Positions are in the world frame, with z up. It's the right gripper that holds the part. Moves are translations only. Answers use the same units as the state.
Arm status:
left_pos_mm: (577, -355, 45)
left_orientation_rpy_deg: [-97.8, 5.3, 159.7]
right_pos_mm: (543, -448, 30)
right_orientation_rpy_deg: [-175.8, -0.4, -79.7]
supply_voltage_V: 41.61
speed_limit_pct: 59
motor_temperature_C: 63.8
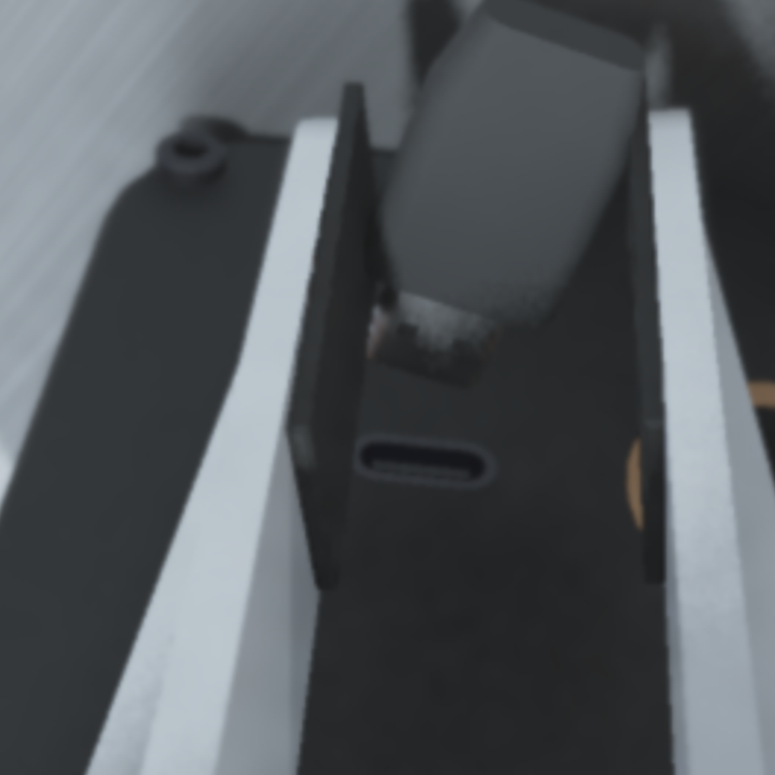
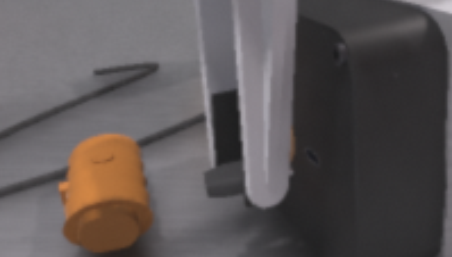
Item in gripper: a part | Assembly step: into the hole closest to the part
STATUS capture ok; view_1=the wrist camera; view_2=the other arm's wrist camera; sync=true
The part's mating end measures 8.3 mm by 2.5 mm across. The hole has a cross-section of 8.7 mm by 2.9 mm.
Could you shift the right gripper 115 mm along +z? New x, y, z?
(543, -448, 145)
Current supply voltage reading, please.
41.61 V
